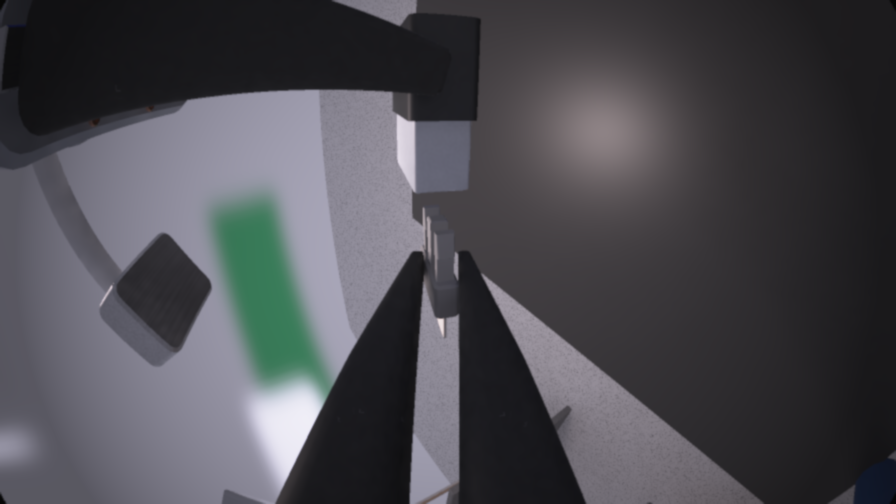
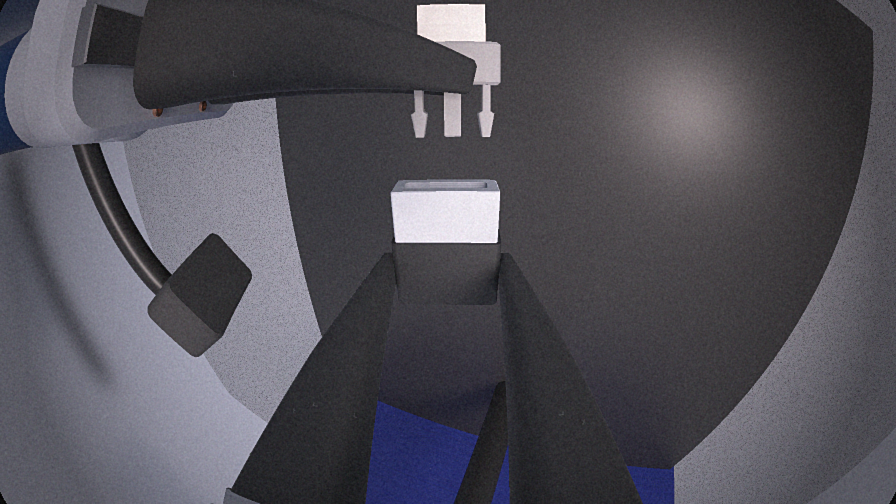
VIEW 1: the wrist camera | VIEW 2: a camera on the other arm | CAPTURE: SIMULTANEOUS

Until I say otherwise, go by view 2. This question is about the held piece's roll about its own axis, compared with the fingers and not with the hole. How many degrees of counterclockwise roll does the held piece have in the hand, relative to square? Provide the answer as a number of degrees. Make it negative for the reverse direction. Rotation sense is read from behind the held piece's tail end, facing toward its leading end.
-15
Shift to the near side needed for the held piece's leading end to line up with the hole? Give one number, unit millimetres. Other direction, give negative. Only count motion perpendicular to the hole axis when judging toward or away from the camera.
4
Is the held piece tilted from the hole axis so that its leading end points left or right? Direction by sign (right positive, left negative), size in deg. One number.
0
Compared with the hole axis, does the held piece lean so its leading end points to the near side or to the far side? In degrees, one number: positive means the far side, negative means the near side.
-1
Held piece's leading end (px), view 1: (437, 218)
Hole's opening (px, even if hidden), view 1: (428, 173)
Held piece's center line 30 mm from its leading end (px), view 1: (438, 284)
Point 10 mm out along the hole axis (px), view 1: (428, 201)
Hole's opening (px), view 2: (445, 185)
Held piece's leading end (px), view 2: (452, 135)
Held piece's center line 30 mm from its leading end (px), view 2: (451, 55)
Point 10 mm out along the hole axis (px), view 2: (445, 158)
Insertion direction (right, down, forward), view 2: [0.02, 0.88, 0.48]
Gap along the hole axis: 18 mm
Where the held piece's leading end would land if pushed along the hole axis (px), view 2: (453, 181)
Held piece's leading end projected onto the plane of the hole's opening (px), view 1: (437, 171)
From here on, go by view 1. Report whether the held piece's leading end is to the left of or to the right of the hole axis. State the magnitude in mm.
Right, 3 mm
